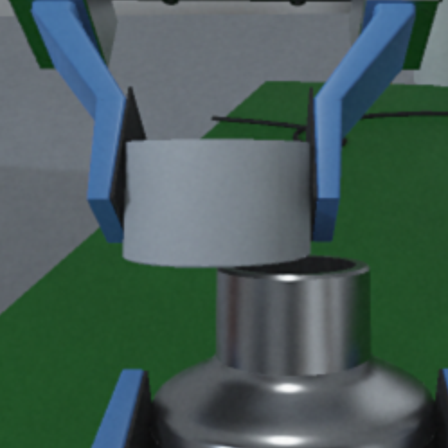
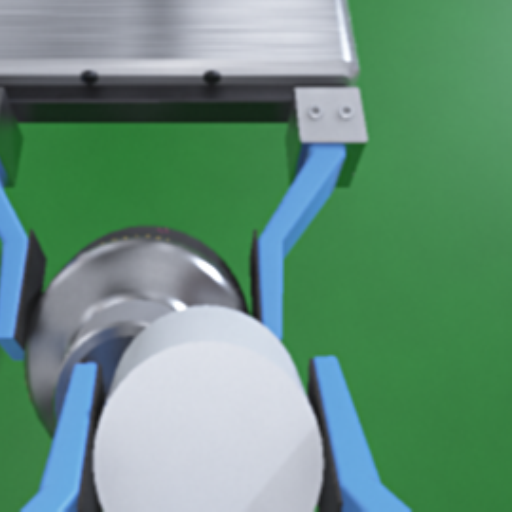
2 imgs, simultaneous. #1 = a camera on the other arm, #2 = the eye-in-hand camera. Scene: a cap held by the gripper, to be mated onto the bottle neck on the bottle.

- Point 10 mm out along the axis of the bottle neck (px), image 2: (123, 425)
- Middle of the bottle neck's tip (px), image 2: (129, 402)
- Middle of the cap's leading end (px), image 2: (206, 403)
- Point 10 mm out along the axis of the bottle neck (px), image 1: (293, 211)
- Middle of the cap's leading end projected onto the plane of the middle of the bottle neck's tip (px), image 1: (218, 264)
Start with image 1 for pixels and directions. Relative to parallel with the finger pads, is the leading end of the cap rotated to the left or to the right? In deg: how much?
0°
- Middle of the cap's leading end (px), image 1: (218, 253)
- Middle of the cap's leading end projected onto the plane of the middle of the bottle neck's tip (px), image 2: (206, 399)
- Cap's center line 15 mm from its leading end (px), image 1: (219, 175)
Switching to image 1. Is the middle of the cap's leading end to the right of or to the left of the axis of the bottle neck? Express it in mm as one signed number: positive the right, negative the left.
-14.6
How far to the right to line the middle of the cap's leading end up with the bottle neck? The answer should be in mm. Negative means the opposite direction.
14.6
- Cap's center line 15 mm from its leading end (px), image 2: (207, 441)
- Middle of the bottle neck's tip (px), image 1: (293, 264)
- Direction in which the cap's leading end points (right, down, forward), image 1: [0.00, 0.99, -0.14]
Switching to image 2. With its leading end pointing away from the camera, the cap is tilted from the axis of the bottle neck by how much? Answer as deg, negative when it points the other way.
0
